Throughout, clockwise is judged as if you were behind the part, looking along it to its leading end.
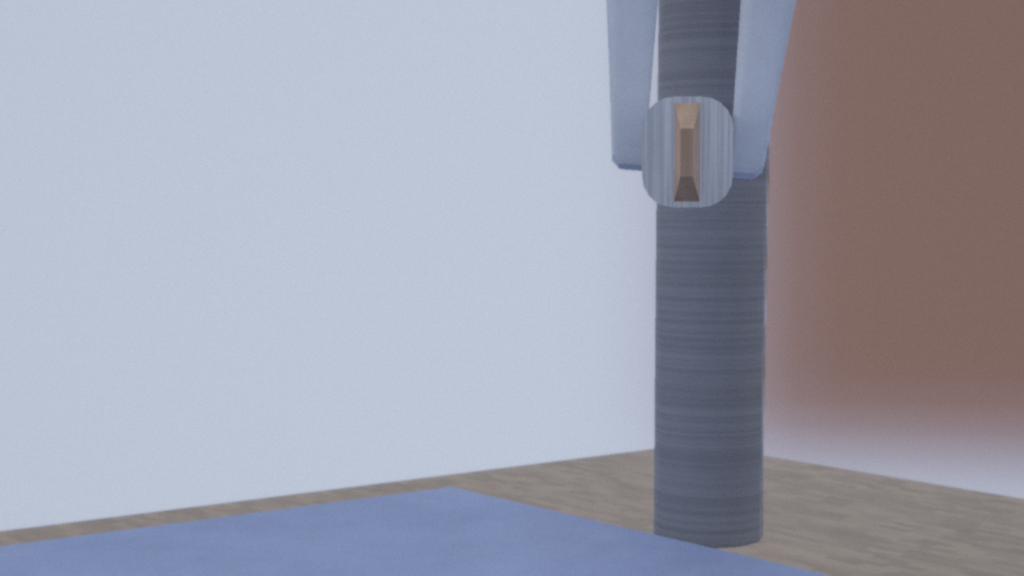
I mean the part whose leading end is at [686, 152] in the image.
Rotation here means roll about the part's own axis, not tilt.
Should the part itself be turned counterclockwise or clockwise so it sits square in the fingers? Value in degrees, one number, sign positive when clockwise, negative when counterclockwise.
-4
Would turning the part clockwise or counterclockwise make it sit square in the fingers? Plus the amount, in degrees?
4 deg counterclockwise
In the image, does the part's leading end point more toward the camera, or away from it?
toward
